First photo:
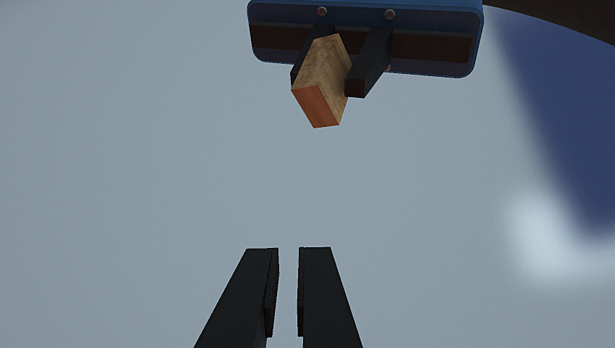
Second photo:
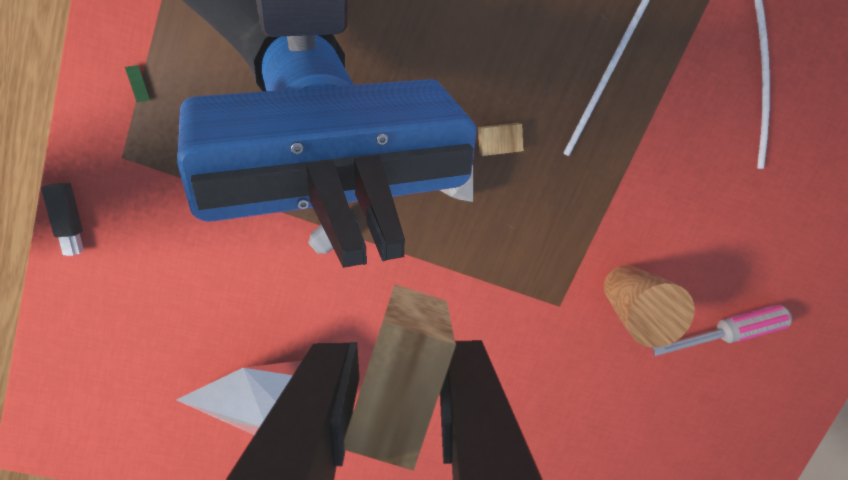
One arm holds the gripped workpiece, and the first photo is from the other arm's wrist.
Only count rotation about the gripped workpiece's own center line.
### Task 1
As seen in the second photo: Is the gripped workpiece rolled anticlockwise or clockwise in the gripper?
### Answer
clockwise
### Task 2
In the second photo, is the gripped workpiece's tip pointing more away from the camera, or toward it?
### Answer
away
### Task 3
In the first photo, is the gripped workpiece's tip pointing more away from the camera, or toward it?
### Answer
toward
